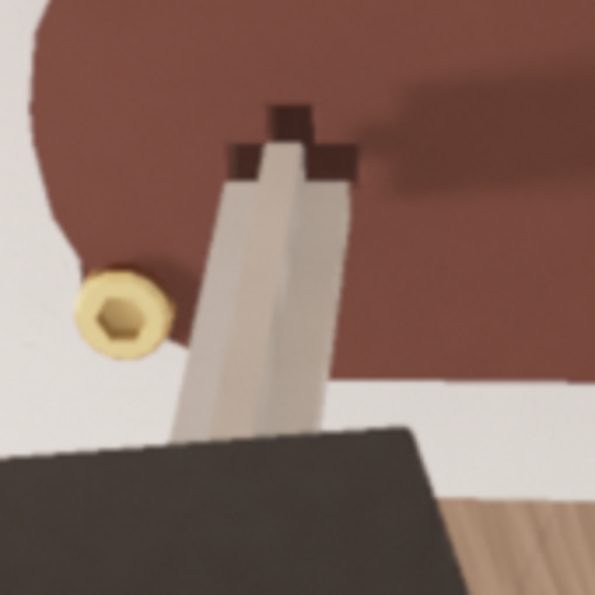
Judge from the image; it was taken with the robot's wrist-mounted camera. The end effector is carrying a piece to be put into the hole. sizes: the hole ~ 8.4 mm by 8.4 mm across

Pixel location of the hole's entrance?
[294, 165]
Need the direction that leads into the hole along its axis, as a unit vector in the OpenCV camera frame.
[0.20, -0.32, 0.92]
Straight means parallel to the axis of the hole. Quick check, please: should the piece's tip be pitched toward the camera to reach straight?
No
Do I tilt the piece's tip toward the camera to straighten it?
No.
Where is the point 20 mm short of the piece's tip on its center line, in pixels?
[255, 382]
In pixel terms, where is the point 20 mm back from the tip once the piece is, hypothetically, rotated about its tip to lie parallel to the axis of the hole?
[253, 341]
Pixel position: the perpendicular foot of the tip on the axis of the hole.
[286, 199]
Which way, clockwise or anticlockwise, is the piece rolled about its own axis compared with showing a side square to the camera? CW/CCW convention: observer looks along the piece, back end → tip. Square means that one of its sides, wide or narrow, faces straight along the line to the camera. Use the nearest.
anticlockwise
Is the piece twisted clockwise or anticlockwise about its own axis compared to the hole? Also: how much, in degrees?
0°
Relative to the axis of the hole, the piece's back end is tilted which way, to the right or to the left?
right
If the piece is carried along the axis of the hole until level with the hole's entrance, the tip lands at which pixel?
[295, 162]
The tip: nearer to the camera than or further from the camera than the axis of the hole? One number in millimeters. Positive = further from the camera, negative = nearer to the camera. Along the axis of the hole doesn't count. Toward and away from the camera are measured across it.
-0.2
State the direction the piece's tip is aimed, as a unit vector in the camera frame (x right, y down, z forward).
[0.19, -0.45, 0.87]
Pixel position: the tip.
[287, 196]
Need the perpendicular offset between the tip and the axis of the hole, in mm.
0.2 mm
